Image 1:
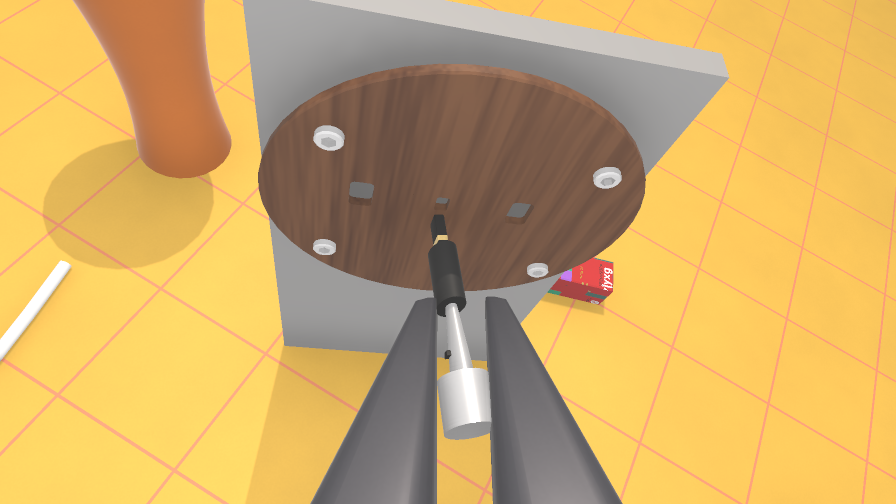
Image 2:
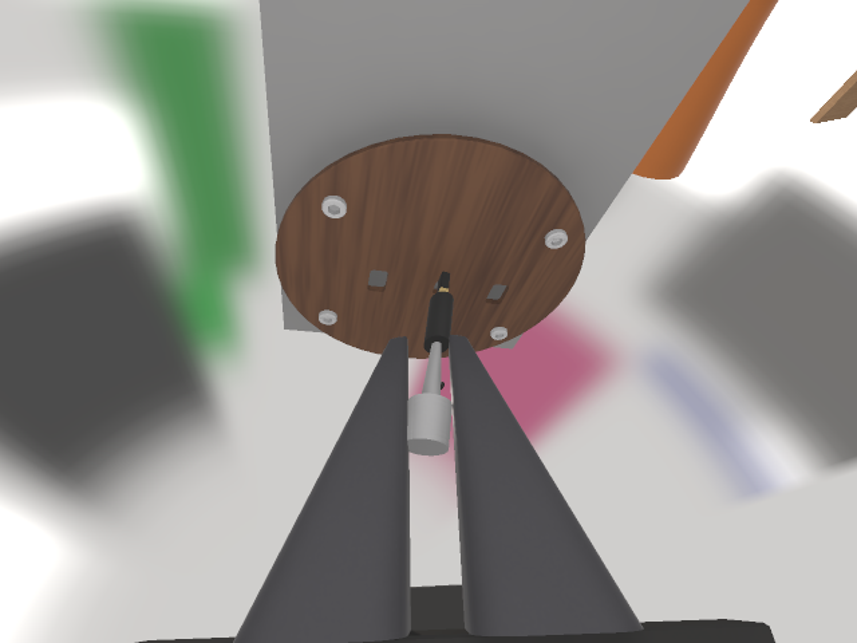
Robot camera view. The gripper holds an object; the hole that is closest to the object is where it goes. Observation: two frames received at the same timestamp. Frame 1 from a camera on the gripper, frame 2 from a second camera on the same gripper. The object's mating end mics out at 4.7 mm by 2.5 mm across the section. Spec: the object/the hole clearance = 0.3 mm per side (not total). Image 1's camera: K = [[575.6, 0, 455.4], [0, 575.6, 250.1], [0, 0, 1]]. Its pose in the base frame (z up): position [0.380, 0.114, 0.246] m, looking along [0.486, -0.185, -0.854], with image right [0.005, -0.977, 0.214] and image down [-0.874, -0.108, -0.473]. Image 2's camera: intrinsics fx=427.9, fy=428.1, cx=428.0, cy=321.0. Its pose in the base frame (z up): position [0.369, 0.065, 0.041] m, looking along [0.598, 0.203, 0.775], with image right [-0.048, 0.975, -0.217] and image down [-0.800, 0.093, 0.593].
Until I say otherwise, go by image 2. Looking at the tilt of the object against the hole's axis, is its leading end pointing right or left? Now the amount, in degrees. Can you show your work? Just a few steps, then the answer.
Leading end at (444, 276)
50 mm back along its center line: (425, 444)
If it were straight, that would be at (459, 442)
The difference has a component of 35.0 px left
At about 4.43 px/mm, that's 35.0 / 4.43 = 7.9 mm
Its back end leans asin(7.9 / 50) = 9° that way, so its leading end points right
Answer: Right, 9°
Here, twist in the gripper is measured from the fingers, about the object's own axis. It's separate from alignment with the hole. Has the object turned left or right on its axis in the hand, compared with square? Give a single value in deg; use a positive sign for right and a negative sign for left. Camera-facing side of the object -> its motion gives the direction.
+16
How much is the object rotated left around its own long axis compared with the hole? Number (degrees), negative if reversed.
-3
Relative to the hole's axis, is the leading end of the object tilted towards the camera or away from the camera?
Towards
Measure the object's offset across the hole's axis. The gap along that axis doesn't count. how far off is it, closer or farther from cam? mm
closer, 5.6 mm
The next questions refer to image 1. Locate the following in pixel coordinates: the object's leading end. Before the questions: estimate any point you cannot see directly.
(436, 219)
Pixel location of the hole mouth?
(441, 204)
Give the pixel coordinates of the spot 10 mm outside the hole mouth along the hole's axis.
(441, 241)
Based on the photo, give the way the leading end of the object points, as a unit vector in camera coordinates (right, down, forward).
[-0.15, -0.84, 0.52]
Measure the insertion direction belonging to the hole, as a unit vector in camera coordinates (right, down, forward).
[0.00, -0.87, 0.49]
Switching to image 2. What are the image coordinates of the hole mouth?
(439, 288)
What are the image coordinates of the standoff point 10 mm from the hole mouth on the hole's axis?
(441, 314)
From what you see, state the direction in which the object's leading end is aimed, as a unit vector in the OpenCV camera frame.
[0.11, -0.82, 0.56]
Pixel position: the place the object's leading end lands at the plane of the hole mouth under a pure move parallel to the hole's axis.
(444, 275)
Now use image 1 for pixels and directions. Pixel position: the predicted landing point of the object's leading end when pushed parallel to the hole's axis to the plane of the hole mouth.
(437, 217)
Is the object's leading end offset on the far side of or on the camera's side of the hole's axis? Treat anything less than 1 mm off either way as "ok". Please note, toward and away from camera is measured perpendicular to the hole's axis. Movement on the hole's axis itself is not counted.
Far side
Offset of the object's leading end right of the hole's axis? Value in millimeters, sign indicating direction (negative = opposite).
-1.1
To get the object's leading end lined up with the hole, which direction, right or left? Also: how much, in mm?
Right, 1.1 mm
